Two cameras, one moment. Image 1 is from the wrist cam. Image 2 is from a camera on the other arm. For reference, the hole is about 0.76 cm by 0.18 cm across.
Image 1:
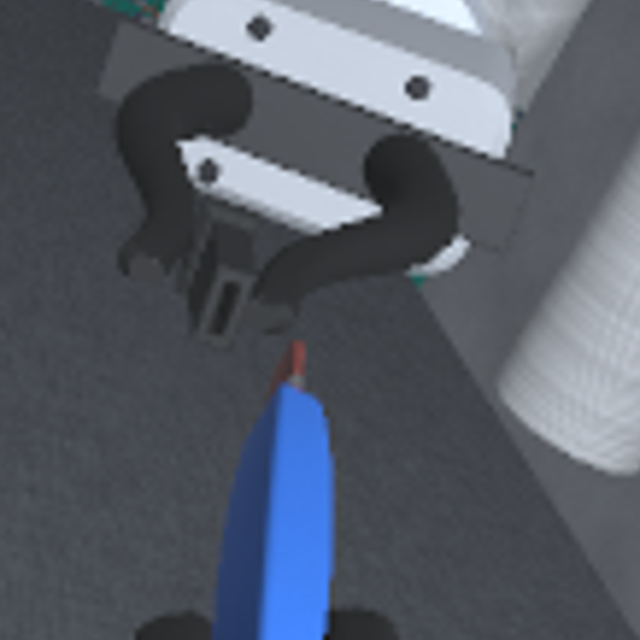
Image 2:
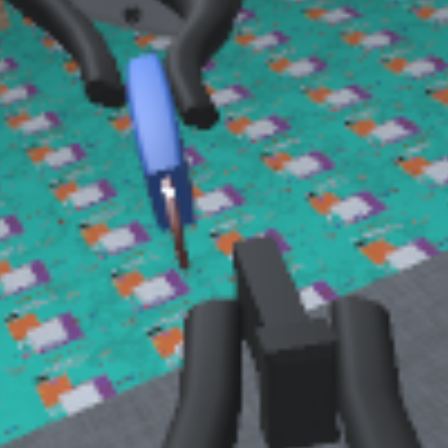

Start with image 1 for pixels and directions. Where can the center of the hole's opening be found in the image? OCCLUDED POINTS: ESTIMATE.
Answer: [224, 310]
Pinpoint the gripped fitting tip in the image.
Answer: [287, 352]
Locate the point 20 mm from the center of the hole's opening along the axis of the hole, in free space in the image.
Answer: [230, 372]
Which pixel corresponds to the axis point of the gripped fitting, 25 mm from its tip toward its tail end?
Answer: [280, 454]
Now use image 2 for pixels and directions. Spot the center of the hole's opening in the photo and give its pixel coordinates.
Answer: [254, 273]
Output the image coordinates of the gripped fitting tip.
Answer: [182, 258]
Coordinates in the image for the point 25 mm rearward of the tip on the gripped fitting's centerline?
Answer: [167, 180]
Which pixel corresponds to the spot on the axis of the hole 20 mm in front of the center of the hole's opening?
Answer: [223, 194]
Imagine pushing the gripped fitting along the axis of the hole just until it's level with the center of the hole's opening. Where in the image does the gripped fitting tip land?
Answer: [191, 286]
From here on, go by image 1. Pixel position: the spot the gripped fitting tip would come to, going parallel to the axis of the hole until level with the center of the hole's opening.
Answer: [283, 333]
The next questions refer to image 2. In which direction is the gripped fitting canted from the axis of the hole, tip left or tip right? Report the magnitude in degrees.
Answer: 3° left
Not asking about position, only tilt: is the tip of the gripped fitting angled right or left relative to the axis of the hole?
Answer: Left
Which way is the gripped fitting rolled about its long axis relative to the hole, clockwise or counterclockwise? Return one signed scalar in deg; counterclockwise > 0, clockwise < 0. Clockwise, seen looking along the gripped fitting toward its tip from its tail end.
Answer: -9
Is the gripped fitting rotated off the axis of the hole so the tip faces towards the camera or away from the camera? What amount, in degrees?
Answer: 7° towards
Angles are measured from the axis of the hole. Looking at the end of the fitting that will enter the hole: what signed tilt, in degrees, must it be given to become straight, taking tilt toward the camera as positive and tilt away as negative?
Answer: -7°
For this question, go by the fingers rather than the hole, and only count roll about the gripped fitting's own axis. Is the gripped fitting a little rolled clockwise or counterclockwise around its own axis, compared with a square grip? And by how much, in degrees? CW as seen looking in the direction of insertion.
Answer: 30° clockwise
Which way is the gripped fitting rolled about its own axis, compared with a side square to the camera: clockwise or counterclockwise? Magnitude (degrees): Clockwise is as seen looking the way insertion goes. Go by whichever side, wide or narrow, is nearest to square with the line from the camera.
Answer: 2° clockwise
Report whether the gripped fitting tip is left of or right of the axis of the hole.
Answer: Left
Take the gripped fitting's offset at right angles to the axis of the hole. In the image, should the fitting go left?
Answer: No
